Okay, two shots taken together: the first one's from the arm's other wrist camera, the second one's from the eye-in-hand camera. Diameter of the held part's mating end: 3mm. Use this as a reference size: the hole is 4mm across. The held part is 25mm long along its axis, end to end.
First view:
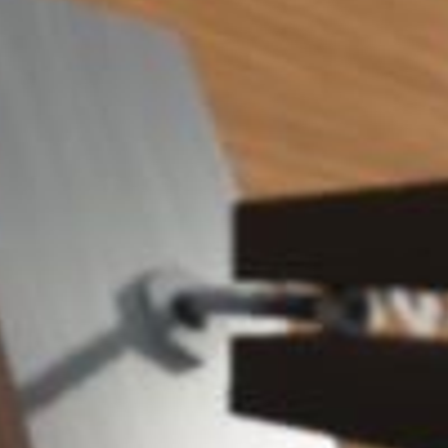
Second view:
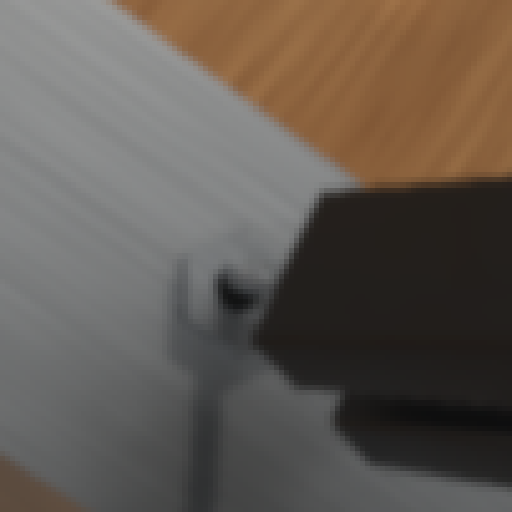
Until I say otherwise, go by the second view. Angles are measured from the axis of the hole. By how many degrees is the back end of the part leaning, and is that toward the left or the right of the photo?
20.1°, toward the right.
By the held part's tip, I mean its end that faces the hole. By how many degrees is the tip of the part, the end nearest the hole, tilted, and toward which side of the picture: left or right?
20.1° to the left
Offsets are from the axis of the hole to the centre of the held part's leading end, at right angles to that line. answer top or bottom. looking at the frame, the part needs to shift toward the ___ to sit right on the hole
bottom
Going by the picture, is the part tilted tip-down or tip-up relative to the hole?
tip-up
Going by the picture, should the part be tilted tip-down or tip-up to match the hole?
tip-down
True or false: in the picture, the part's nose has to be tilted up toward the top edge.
False
